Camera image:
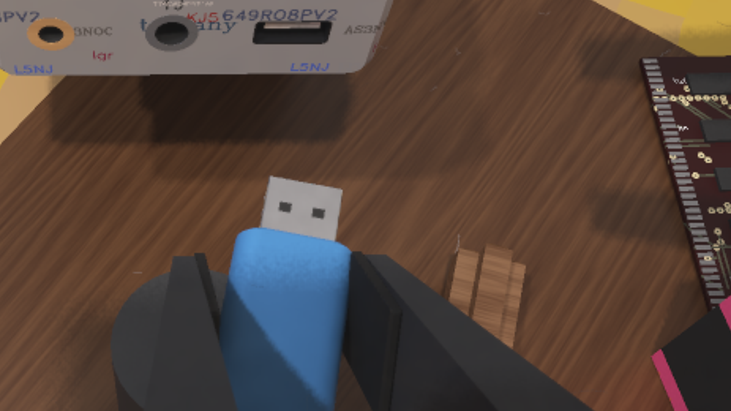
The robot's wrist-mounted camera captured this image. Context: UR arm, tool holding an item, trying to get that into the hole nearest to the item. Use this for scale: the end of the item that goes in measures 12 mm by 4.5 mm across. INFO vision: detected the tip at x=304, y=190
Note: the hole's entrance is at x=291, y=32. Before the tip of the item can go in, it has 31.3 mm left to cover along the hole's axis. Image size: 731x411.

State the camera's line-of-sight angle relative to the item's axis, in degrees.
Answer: 52

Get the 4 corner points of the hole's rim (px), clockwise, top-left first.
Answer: x=257, y=22, x=331, y=22, x=325, y=42, x=253, y=42

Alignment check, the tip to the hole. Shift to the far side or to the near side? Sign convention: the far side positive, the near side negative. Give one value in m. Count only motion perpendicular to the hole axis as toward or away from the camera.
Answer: -0.001

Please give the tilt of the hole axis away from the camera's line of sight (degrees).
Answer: 50

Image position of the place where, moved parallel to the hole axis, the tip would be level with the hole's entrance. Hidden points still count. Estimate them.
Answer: x=289, y=35

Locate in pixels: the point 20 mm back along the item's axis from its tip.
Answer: x=286, y=294

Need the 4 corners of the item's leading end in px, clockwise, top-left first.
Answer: x=269, y=174, x=343, y=188, x=337, y=205, x=265, y=191

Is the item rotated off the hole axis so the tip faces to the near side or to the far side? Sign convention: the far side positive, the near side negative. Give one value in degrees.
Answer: 7

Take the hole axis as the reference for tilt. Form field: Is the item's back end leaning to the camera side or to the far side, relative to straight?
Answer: The back end leans 7° to the camera side.

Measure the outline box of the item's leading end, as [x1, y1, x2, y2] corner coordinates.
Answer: [265, 174, 343, 205]

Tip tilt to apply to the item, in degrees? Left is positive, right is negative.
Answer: +12°

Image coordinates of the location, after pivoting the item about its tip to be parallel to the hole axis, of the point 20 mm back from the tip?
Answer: x=314, y=301

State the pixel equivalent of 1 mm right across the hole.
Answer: 5.9
